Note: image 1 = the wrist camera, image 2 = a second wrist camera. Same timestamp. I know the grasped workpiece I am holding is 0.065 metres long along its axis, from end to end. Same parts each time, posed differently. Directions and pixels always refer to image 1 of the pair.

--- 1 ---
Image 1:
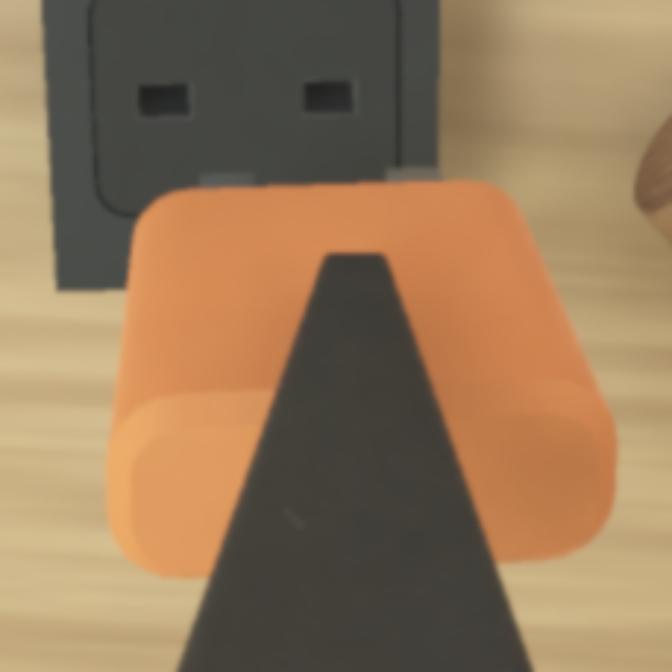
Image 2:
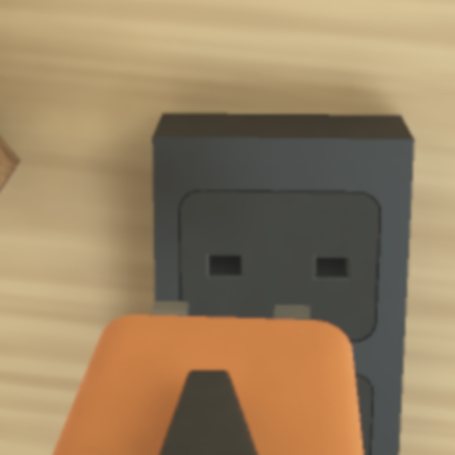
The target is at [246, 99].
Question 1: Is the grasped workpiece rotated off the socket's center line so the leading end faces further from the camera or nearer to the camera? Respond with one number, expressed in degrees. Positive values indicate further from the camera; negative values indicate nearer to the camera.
1
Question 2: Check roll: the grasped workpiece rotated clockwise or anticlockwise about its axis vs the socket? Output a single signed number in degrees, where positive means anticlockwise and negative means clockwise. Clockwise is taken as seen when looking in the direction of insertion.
0
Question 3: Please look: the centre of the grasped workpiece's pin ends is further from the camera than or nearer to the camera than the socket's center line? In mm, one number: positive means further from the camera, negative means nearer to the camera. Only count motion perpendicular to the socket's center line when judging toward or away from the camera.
1
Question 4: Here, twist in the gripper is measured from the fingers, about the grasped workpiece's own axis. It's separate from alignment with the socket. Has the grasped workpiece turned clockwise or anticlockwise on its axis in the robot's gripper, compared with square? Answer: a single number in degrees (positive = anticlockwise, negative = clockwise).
0
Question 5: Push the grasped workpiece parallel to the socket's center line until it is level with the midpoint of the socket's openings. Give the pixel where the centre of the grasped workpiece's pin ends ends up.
[313, 105]
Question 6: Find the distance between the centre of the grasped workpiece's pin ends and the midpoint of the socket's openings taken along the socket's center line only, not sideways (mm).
26

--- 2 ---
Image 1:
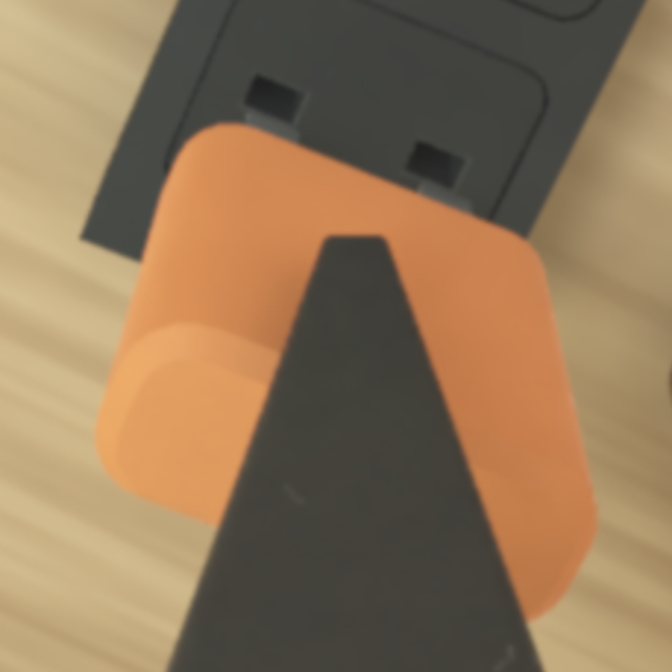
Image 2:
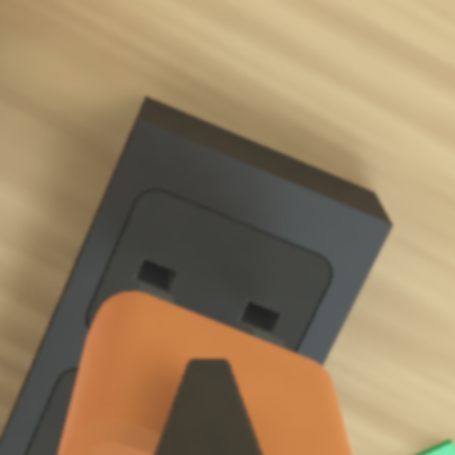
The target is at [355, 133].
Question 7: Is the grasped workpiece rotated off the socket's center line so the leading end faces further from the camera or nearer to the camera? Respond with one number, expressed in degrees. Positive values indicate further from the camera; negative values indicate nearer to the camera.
0
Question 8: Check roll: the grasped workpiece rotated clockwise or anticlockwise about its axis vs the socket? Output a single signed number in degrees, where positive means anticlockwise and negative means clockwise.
0
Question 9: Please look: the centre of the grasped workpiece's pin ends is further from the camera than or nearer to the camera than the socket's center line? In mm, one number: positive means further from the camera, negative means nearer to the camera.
0
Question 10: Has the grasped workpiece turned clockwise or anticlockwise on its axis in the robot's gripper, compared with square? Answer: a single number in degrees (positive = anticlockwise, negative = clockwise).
-23
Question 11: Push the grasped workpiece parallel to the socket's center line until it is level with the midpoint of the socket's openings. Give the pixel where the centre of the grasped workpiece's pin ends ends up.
[354, 132]
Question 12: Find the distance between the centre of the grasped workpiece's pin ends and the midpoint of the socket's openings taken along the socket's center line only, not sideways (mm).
12

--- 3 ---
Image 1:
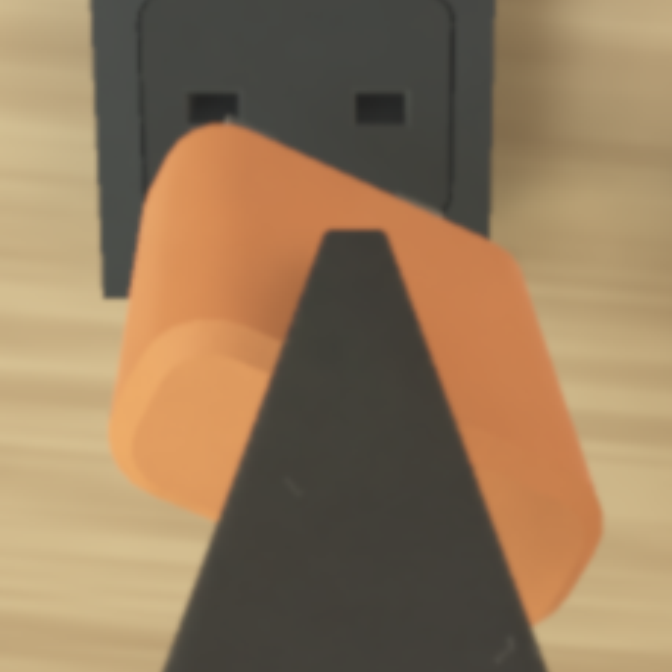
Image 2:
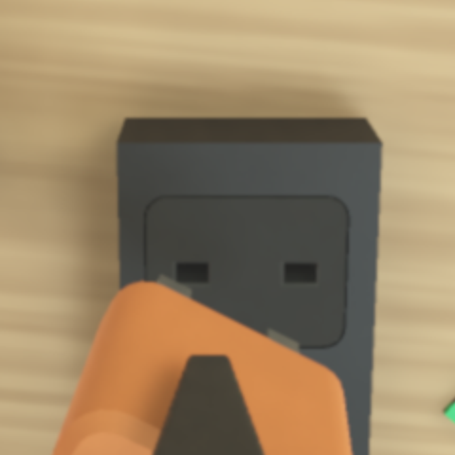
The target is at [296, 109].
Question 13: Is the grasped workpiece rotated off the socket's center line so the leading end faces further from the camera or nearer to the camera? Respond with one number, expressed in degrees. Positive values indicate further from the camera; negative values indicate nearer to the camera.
1
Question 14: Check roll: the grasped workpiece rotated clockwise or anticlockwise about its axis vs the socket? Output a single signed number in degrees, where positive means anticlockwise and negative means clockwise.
-27
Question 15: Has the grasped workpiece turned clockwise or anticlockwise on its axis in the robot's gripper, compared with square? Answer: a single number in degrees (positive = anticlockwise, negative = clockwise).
-27
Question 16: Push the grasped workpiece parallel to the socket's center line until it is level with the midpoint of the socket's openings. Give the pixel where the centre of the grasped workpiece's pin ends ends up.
[331, 109]
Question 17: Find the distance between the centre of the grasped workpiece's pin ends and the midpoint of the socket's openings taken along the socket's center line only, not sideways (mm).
22

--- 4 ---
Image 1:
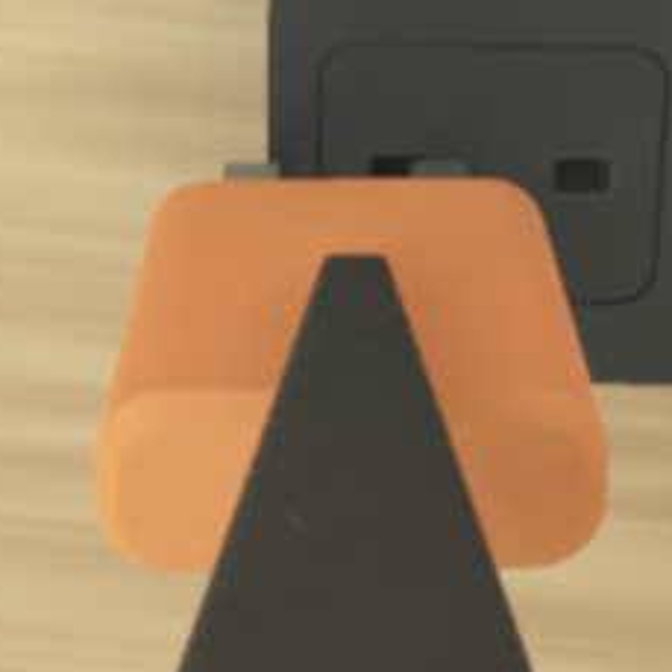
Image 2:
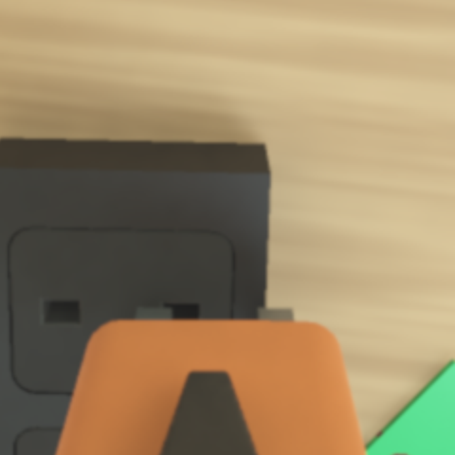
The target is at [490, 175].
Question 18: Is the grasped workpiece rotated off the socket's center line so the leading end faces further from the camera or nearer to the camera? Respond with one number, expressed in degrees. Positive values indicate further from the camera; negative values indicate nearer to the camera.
0
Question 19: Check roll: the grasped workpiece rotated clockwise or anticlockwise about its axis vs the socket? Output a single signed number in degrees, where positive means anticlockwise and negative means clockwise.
1
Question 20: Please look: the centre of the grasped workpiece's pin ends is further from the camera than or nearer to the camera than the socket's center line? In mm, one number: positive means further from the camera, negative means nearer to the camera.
-2
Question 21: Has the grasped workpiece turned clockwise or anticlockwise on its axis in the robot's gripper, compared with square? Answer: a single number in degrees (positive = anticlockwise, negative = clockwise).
0
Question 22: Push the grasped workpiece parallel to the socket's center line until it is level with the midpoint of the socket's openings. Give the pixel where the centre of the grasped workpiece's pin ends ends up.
[345, 174]
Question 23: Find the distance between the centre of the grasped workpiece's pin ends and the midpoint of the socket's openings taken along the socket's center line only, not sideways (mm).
1
